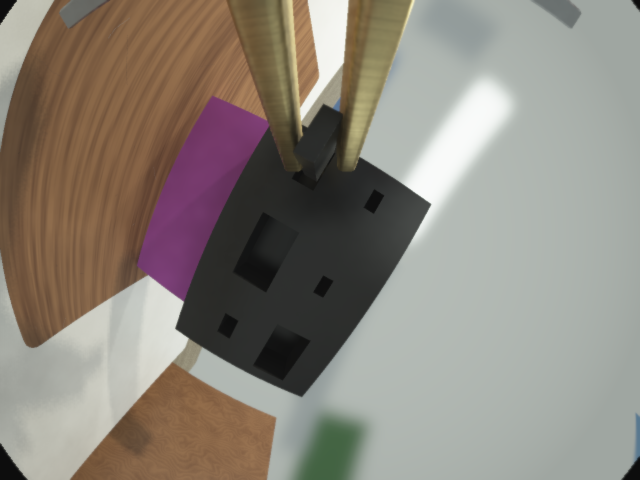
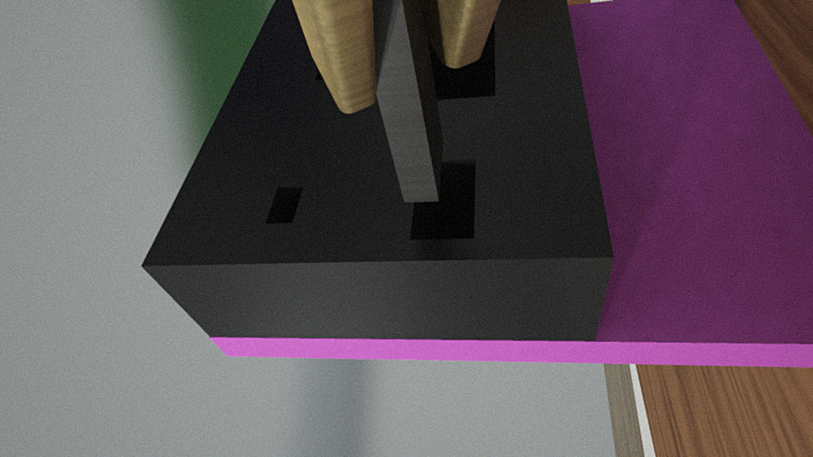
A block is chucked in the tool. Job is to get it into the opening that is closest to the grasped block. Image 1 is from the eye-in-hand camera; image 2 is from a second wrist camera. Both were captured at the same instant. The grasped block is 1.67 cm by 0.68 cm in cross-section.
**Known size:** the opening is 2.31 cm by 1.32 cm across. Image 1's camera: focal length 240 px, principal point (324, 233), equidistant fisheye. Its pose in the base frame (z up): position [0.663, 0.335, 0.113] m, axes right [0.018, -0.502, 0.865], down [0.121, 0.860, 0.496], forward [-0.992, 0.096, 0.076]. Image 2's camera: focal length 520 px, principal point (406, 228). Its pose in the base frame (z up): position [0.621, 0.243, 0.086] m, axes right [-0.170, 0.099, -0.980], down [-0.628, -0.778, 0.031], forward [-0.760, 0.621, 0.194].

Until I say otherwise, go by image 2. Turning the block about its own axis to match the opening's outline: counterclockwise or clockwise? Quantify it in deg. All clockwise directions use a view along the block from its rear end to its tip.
0°
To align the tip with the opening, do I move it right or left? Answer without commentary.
Right
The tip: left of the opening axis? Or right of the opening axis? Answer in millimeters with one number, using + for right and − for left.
-3.1
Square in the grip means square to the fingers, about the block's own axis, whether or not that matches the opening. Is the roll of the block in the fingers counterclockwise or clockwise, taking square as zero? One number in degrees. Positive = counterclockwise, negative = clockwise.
-30
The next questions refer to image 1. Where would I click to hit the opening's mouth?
(313, 165)
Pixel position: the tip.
(319, 163)
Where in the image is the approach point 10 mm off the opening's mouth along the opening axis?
(312, 162)
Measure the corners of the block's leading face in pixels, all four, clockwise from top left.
(321, 146), (333, 152), (316, 181), (304, 174)
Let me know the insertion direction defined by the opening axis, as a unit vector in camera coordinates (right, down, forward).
[-0.02, -0.12, 0.99]
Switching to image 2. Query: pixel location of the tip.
(424, 171)
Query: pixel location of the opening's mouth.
(444, 197)
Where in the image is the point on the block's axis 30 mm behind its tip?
(398, 39)
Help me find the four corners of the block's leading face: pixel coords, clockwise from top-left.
(412, 145), (443, 143), (438, 201), (404, 202)
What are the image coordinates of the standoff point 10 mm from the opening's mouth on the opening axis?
(438, 164)
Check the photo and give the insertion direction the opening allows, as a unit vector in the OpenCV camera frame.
[0.17, 0.63, 0.76]
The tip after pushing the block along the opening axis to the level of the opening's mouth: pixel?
(430, 201)
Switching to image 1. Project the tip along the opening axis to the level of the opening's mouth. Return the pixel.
(319, 166)
